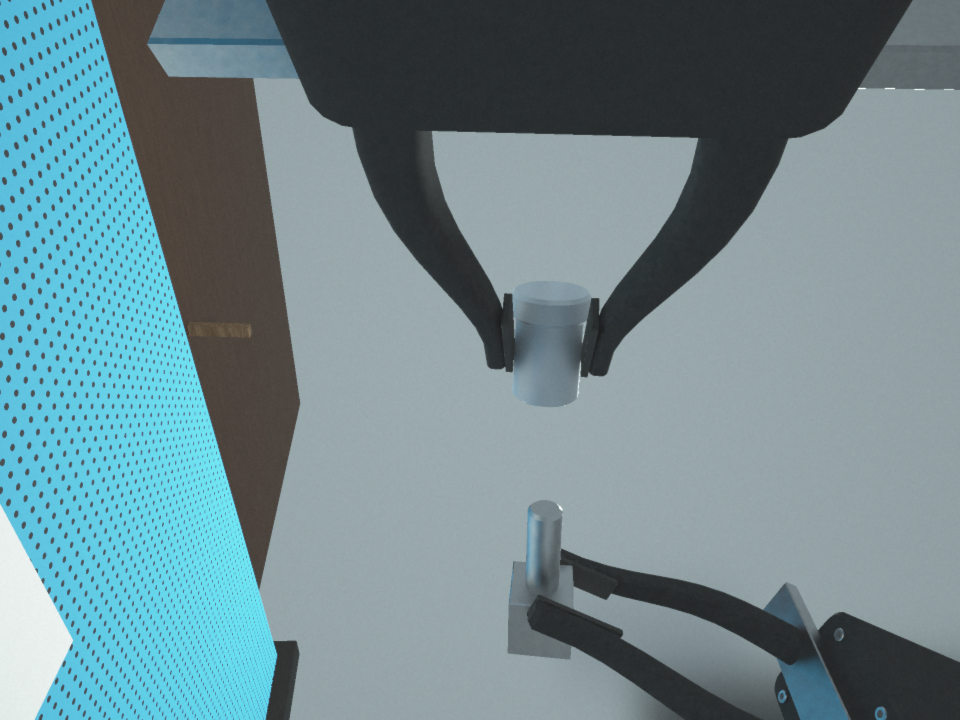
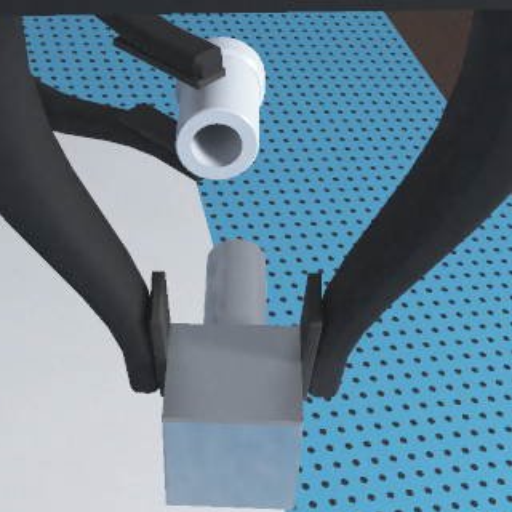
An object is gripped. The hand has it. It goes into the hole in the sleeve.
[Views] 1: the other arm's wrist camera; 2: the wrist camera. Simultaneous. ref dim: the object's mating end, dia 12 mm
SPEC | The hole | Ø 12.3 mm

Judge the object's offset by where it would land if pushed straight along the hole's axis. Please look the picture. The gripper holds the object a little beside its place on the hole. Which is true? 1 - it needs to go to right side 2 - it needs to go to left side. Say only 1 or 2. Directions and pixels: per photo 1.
2
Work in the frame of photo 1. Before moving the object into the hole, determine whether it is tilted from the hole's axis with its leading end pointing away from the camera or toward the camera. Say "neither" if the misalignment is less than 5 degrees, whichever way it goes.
neither
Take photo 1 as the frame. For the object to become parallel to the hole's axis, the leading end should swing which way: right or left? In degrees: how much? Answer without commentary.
Right, 1 degree
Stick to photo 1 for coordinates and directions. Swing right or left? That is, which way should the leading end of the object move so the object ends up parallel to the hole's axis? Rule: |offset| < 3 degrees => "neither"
neither
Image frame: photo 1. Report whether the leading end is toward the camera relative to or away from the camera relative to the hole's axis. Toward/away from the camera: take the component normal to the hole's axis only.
Away
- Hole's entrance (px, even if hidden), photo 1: (545, 393)
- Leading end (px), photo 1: (545, 508)
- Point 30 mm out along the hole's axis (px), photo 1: (539, 477)
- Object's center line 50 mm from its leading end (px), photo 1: (540, 621)
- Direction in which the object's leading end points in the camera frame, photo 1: [0.00, -0.93, -0.37]
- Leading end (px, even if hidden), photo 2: (236, 259)
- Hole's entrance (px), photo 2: (216, 145)
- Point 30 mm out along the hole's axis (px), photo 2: (212, 222)
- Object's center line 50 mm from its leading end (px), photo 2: (231, 440)
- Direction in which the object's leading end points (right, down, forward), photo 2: [0.09, -0.71, 0.70]
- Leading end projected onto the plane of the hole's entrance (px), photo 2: (239, 136)
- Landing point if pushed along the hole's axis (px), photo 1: (553, 386)
